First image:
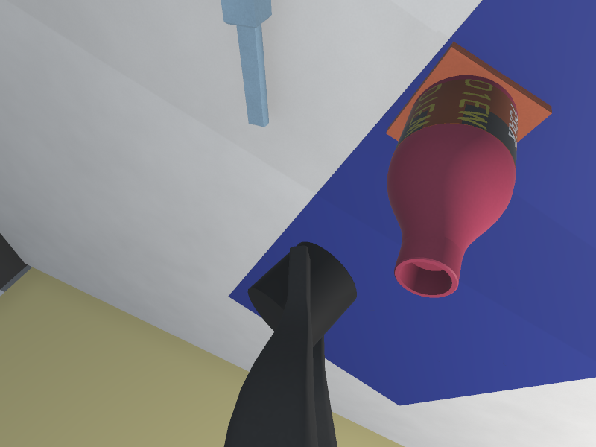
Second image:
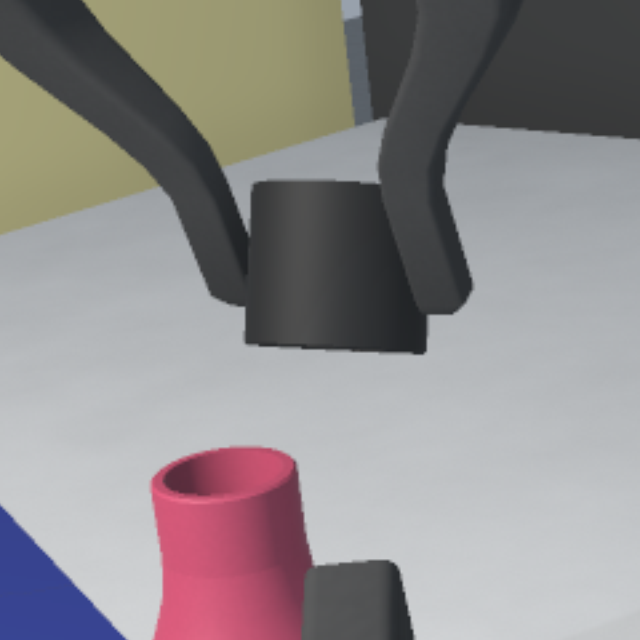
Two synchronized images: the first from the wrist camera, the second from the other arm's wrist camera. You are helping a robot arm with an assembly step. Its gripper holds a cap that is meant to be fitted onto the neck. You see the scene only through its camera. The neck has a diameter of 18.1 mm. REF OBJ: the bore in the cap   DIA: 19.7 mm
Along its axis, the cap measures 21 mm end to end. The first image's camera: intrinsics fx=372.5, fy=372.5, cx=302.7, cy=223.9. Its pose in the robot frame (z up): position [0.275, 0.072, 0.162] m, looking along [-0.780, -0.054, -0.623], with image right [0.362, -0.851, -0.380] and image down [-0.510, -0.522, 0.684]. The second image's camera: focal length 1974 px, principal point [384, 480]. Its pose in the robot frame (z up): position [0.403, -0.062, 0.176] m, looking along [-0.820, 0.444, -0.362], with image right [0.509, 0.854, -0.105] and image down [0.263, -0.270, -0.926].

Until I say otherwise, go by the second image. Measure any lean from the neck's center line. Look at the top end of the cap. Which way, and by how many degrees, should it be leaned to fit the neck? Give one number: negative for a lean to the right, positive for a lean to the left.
+10°
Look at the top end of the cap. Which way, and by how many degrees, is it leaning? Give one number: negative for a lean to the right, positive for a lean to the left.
-10°
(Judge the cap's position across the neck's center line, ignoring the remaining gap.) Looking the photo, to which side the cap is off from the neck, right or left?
Right
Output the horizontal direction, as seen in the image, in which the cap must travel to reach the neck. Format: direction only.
left
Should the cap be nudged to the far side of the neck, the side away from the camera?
No
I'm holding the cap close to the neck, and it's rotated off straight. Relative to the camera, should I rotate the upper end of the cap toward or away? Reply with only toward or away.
toward
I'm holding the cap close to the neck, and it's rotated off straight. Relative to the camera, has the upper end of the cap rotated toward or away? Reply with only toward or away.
away
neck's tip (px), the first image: [424, 279]
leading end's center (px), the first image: [325, 272]
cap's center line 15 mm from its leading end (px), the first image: [291, 306]
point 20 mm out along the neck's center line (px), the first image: [411, 339]
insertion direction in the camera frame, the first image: [0.38, -0.68, 0.62]
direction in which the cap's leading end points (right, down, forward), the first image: [0.67, -0.59, 0.45]
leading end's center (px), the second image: [335, 349]
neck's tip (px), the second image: [223, 472]
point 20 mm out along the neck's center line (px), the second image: [200, 314]
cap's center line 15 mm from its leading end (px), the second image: [340, 235]
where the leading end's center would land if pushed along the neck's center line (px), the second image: [340, 395]
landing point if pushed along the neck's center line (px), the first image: [332, 256]
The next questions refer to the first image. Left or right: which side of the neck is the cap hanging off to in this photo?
left
